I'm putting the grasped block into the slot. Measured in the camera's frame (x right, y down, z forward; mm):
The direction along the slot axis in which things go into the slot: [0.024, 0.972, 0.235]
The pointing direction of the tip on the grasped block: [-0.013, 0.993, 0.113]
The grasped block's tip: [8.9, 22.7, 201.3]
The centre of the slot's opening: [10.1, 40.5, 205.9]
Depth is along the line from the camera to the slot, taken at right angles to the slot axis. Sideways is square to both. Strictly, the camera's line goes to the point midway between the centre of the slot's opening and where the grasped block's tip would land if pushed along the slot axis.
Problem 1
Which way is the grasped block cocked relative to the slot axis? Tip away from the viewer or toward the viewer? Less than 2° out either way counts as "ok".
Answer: Toward
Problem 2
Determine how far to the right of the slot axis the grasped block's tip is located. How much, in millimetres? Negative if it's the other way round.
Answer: -0.8
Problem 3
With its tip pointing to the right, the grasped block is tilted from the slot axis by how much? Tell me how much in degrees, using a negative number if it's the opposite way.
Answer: -2
